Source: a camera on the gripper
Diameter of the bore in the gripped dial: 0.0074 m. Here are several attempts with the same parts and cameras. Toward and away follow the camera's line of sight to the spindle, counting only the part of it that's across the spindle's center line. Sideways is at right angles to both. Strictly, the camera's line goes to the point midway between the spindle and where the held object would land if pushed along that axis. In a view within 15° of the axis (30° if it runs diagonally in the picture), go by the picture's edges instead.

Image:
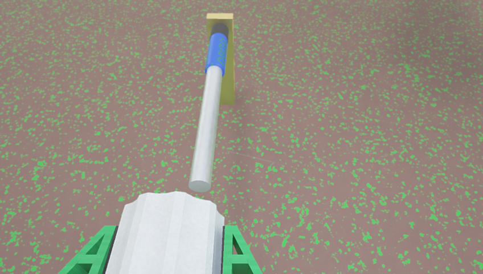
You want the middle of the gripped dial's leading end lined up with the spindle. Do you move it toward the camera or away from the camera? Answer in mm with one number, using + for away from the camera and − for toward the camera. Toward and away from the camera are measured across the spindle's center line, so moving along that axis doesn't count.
-3.4
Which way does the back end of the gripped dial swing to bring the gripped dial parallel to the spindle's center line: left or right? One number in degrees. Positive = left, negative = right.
1
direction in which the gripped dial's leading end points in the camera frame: [0.00, -0.74, 0.67]

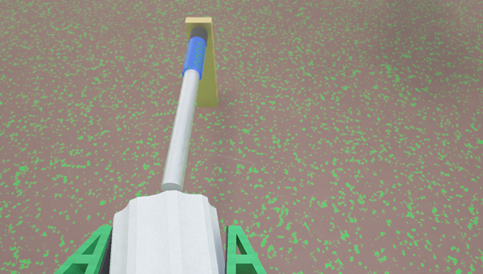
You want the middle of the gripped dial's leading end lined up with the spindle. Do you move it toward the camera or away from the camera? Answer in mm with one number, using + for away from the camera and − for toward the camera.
0.0
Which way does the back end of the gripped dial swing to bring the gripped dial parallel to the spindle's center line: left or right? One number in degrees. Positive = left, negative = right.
11
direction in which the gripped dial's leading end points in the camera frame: [-0.20, -0.74, 0.64]

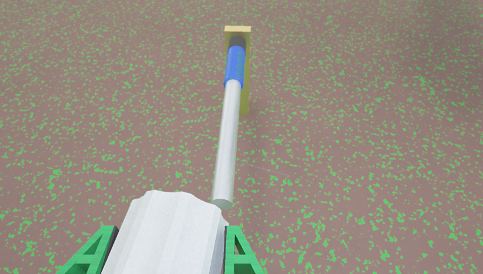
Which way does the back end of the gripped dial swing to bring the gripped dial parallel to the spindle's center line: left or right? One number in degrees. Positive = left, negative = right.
-5
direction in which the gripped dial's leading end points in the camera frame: [0.12, -0.72, 0.69]

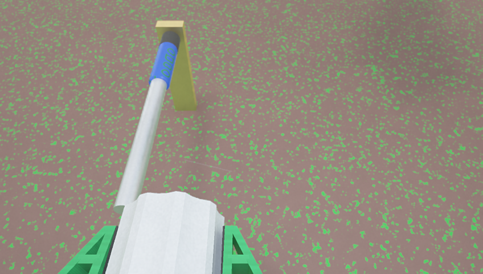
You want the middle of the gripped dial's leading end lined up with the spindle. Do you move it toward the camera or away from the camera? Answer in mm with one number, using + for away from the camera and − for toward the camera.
6.7
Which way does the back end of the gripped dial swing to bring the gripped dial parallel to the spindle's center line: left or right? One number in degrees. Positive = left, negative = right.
-1
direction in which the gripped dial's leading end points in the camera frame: [0.00, -0.74, 0.67]

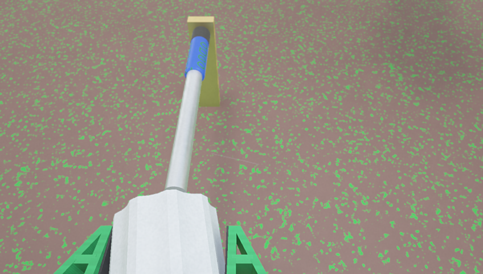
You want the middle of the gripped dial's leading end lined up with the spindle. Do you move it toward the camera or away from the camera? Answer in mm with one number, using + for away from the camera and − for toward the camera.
-0.5
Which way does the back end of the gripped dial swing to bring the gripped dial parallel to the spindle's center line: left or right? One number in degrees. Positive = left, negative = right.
11
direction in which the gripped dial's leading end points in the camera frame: [-0.21, -0.72, 0.66]

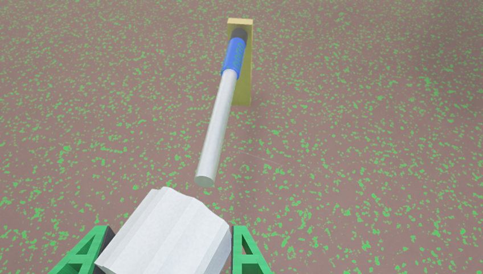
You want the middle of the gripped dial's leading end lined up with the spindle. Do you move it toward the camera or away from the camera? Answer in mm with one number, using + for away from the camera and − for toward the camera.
3.6
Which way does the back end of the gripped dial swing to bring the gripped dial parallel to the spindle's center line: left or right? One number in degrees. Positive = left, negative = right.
-19
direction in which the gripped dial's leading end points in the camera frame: [0.44, -0.68, 0.58]

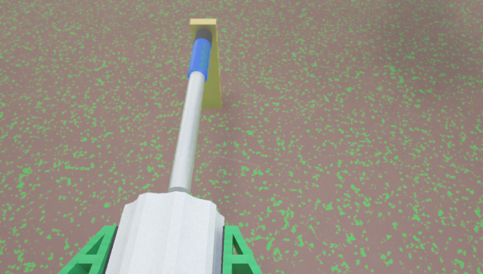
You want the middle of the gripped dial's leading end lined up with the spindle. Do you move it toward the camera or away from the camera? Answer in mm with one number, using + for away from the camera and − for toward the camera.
0.0
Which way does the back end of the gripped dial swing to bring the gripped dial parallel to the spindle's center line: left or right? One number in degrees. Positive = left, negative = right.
0
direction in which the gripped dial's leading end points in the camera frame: [0.00, -0.74, 0.67]

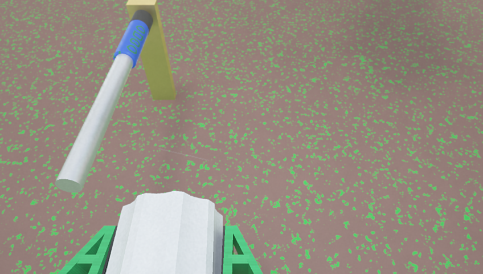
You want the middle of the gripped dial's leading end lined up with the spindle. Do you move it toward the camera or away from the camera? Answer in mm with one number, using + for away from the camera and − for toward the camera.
-0.6
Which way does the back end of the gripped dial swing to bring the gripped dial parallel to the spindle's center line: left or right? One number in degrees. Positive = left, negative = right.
2
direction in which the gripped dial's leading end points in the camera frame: [-0.04, -0.74, 0.67]
